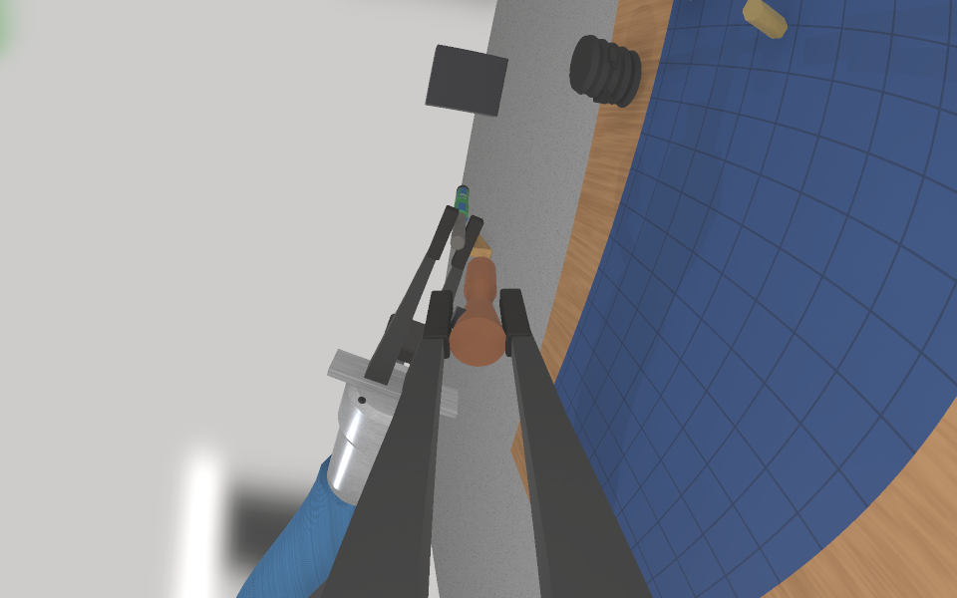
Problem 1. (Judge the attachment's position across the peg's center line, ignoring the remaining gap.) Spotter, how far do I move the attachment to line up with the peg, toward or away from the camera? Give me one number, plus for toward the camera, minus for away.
+1 mm
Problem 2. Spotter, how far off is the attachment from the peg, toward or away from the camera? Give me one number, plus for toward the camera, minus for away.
-1 mm
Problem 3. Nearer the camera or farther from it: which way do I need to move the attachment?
Nearer the camera.
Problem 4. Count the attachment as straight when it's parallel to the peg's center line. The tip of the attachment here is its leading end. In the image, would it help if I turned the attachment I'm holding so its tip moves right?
No
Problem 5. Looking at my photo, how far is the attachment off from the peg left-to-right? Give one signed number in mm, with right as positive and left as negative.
+10 mm
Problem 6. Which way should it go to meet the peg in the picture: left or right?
Left
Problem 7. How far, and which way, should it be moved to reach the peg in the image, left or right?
10 mm left
